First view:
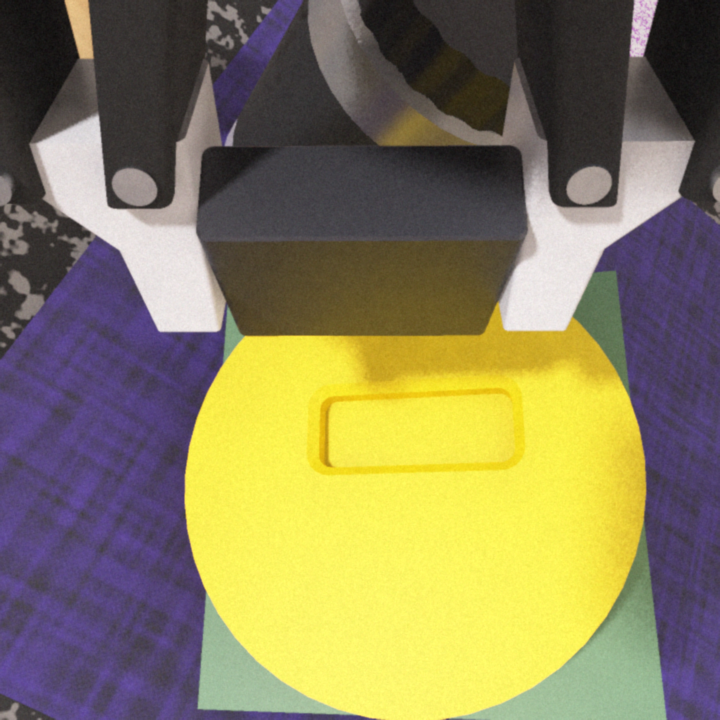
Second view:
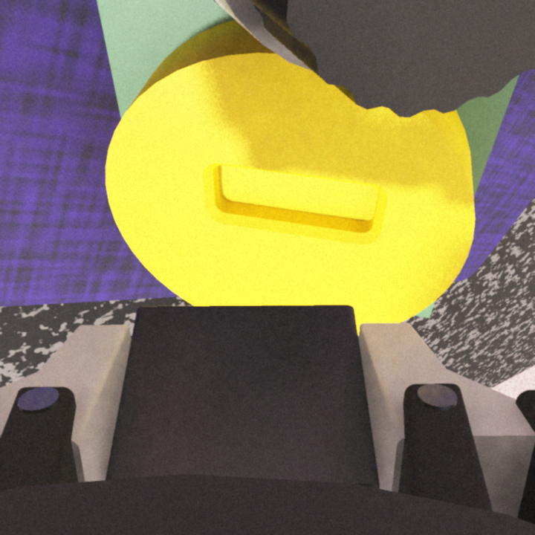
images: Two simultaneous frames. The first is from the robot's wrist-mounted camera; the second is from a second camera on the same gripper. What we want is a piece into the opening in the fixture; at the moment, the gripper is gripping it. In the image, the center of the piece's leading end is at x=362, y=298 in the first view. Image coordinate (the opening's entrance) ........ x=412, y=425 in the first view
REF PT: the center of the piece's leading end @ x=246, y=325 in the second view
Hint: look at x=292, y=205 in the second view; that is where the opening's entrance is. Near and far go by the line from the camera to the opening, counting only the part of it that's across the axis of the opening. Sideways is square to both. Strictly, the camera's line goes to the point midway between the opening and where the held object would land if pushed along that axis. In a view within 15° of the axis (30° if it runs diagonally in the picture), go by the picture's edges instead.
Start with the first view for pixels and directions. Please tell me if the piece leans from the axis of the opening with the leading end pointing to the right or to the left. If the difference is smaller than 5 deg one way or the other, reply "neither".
left
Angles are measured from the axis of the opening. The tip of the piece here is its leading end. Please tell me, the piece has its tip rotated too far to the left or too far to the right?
Too far to the left.
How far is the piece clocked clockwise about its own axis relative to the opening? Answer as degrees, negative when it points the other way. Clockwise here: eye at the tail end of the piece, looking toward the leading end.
-1
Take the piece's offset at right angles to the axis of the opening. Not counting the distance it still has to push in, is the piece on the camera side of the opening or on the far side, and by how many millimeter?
On the far side, 8 mm.
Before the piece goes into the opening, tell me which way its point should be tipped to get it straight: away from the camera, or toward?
Toward
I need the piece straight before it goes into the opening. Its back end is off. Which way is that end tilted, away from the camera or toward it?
Toward the camera.
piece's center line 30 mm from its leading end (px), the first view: x=361, y=192
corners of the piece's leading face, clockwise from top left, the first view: x=242, y=262, x=481, y=261, x=486, y=336, x=238, y=337
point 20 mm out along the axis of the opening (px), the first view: x=395, y=397
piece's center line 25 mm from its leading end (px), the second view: x=243, y=466
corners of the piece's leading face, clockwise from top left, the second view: x=135, y=304, x=355, y=303, x=347, y=344, x=147, y=346
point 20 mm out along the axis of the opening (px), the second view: x=276, y=265
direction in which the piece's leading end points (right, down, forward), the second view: [-0.01, -0.74, 0.67]
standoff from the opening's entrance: 43 mm
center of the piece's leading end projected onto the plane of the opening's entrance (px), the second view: x=289, y=175
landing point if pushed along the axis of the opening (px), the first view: x=406, y=383
